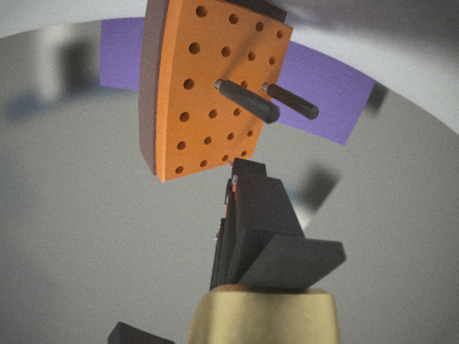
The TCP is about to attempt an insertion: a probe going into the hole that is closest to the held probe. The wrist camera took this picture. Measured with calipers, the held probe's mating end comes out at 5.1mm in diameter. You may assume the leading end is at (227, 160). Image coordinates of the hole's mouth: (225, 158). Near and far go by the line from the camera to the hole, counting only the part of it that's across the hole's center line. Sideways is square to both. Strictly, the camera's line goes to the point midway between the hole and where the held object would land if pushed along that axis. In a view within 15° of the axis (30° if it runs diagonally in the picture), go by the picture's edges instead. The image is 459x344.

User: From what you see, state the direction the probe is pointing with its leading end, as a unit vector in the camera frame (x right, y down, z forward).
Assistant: [-0.57, -0.61, 0.55]

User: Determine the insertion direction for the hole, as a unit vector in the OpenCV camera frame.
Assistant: [-0.57, -0.61, 0.55]

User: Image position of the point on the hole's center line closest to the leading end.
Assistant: (227, 160)

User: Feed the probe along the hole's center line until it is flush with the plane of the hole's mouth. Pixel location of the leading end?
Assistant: (225, 158)
